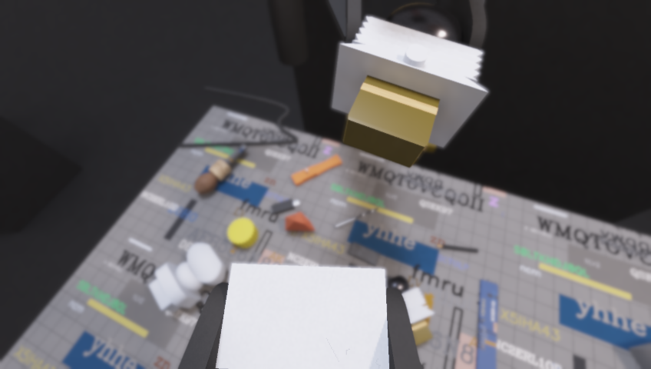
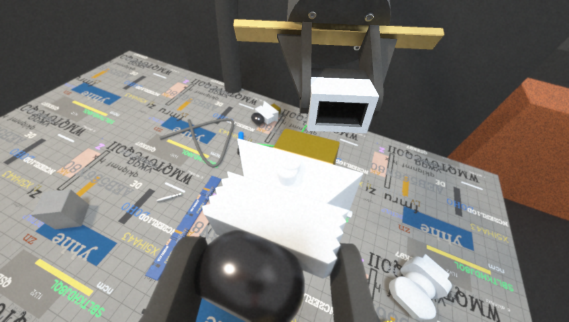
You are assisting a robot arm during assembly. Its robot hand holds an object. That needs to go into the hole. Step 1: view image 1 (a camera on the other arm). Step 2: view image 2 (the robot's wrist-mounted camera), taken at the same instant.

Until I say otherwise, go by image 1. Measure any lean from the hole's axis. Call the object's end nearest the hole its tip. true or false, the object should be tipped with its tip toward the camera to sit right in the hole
false
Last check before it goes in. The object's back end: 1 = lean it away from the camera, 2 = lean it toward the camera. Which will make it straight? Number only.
2
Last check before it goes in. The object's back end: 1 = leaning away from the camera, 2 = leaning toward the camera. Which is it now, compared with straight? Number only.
1
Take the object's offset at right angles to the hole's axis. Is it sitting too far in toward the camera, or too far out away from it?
Too far in toward the camera
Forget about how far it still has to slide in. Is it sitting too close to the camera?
Yes
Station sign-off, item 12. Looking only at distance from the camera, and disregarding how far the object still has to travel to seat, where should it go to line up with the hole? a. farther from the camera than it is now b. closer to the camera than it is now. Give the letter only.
a
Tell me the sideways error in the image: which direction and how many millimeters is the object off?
Right, 19.2 mm
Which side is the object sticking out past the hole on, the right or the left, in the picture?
right
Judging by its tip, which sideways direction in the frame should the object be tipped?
Right
